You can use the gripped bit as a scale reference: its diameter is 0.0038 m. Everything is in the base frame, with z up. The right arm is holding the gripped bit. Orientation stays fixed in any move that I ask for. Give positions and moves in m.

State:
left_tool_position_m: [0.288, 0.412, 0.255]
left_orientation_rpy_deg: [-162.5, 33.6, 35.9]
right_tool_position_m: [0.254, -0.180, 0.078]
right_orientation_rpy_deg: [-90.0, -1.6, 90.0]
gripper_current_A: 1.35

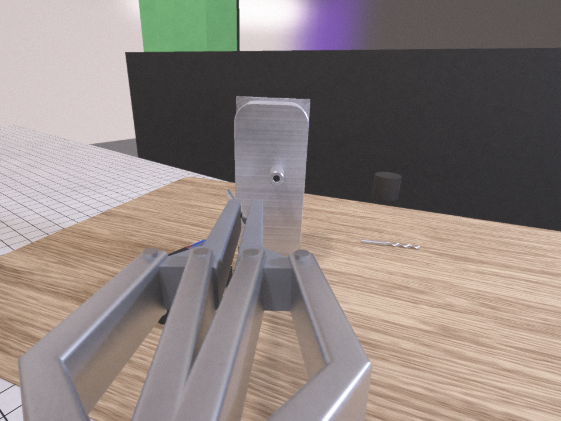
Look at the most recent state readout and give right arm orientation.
[-90.0, -1.6, 90.0]
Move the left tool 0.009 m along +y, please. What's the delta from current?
[0.000, 0.009, 0.000]
